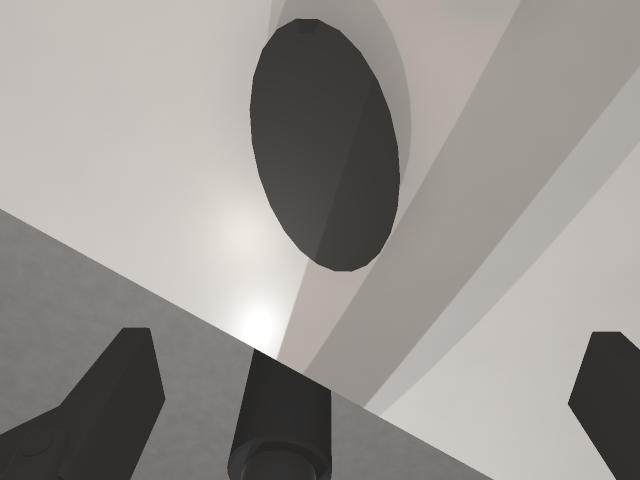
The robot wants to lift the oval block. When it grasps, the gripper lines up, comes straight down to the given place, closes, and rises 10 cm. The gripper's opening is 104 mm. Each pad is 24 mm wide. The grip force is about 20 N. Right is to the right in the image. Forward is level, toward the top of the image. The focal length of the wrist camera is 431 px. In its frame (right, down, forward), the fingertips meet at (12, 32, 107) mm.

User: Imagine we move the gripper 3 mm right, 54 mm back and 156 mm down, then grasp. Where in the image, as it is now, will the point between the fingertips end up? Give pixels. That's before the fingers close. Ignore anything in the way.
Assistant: (346, 258)

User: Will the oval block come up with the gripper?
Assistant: No.

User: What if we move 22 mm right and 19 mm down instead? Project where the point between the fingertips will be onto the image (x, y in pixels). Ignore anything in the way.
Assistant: (439, 321)

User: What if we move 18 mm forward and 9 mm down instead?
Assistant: (367, 286)

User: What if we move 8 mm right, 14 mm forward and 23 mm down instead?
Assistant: (391, 272)
